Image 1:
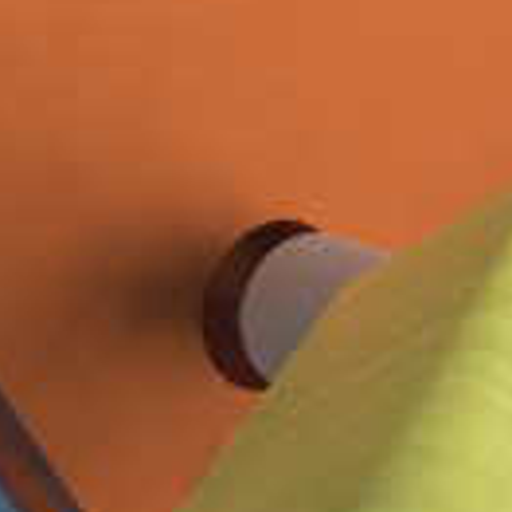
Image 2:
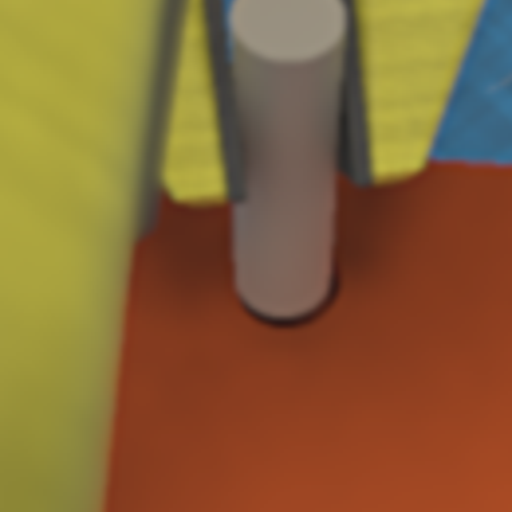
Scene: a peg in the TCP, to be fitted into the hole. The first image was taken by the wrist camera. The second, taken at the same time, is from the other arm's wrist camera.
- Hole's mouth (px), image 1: x=274, y=306
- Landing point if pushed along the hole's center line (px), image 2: x=285, y=289
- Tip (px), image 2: x=282, y=277
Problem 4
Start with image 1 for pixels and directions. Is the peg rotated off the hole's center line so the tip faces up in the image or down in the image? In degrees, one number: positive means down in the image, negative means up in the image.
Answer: +2
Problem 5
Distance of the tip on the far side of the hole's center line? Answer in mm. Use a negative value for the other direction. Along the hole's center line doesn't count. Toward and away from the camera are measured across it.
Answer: 0
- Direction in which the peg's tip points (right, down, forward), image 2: [-0.10, 0.53, 0.84]
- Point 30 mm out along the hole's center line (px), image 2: x=241, y=78
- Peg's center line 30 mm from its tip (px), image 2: x=287, y=58
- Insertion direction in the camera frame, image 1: [-0.64, -0.28, 0.71]
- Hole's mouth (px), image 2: x=289, y=283
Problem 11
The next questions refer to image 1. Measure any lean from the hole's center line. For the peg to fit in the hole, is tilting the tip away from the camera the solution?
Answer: No
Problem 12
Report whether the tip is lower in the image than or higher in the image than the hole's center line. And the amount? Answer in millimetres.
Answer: 0 mm
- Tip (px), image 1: x=310, y=312
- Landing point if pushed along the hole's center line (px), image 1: x=284, y=301
